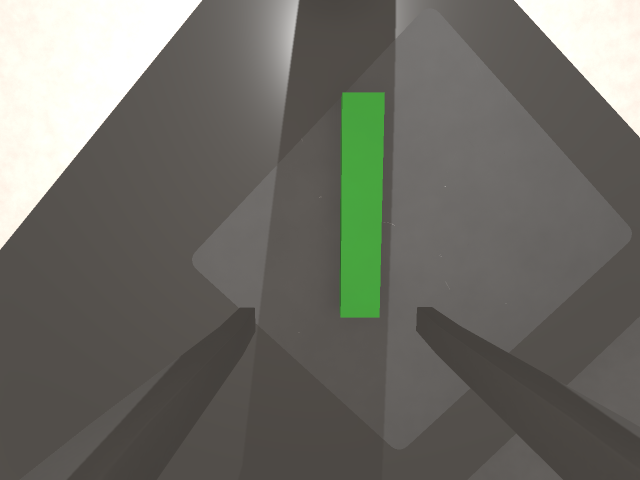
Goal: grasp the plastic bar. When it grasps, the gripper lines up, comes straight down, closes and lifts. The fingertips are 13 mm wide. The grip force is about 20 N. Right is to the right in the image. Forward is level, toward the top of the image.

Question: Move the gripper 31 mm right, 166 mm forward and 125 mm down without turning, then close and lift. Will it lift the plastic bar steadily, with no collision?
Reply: Yes
